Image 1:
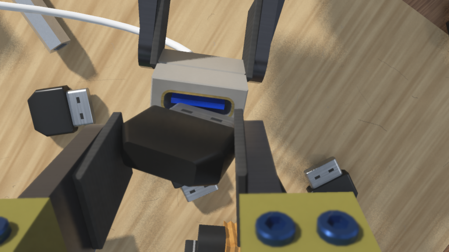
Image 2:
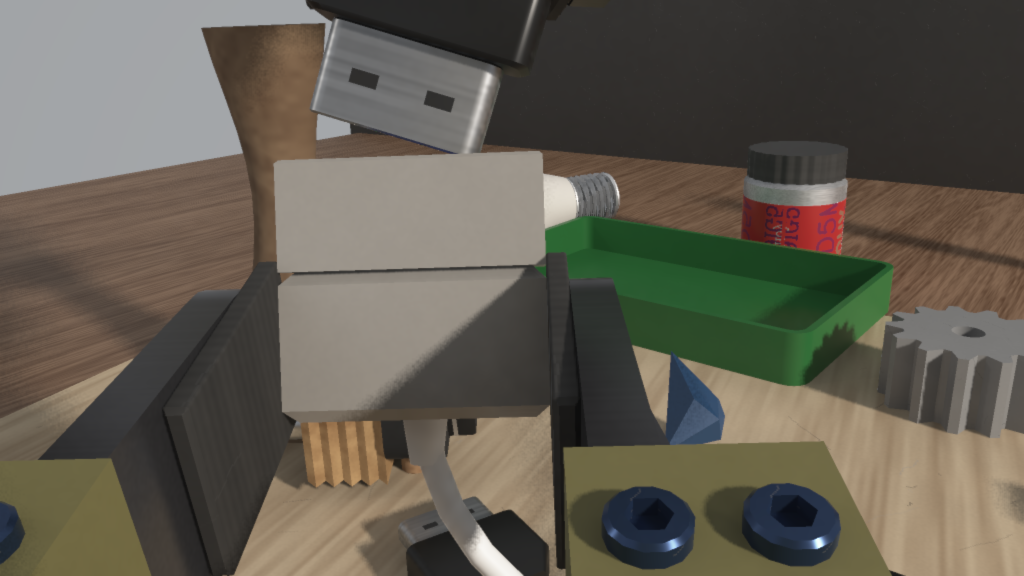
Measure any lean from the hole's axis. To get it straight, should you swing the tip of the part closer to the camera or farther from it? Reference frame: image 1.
closer

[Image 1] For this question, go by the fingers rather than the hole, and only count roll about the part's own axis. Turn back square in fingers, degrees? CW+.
-13°

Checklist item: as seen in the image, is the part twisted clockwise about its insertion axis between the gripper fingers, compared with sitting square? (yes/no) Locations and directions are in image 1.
Yes

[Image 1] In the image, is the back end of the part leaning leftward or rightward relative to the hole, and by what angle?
Leftward, 18°

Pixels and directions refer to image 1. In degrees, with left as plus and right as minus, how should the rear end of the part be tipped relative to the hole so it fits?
-18°

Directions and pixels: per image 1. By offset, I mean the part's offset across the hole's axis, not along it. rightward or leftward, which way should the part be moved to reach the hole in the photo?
leftward

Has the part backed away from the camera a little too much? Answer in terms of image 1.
Yes

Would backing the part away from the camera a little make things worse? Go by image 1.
Yes

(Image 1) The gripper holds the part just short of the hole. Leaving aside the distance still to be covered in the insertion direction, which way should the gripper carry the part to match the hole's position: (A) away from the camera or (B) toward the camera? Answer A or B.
B
